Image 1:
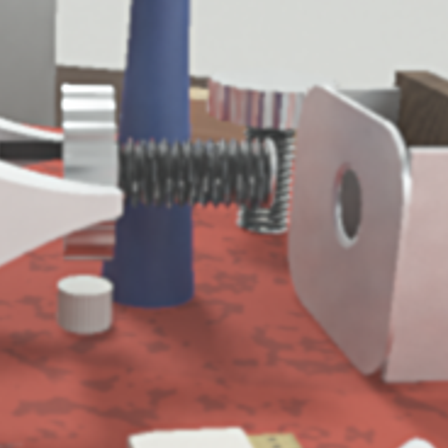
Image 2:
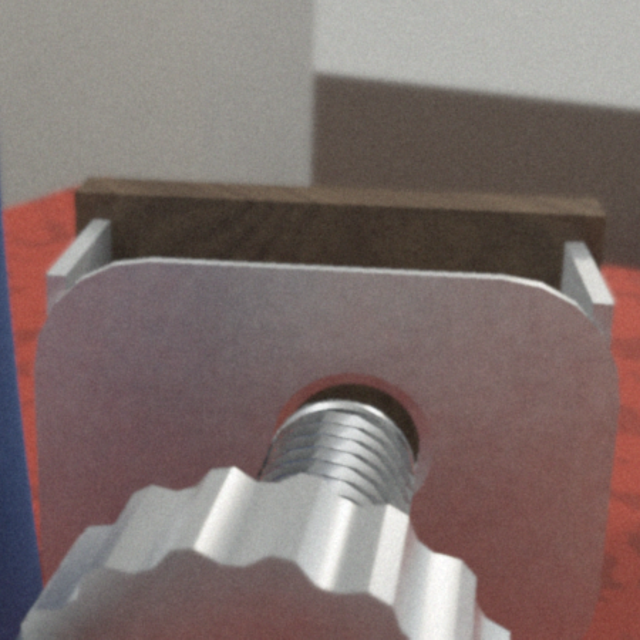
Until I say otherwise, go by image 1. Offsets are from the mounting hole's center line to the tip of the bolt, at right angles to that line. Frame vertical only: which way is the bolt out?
Toward the top
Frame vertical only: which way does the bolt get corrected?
Toward the bottom
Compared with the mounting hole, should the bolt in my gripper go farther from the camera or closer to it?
It should go farther from the camera.
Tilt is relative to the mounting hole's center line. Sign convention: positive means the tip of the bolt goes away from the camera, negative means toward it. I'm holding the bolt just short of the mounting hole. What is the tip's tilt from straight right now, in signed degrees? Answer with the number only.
-6.2
